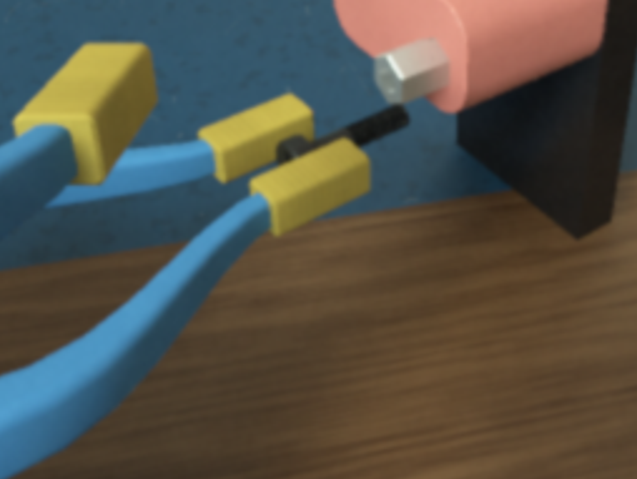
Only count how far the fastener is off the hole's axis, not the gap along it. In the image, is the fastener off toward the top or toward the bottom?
Bottom

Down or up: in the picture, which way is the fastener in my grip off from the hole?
down

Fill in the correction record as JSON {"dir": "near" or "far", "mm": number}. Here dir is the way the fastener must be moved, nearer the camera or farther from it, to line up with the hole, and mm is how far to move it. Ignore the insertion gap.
{"dir": "far", "mm": 7}

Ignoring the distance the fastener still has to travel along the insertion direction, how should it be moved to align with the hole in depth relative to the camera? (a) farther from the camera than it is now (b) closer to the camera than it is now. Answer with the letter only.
a

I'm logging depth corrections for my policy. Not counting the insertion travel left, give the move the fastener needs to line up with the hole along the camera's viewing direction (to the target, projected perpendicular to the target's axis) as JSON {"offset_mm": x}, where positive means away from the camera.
{"offset_mm": 7}
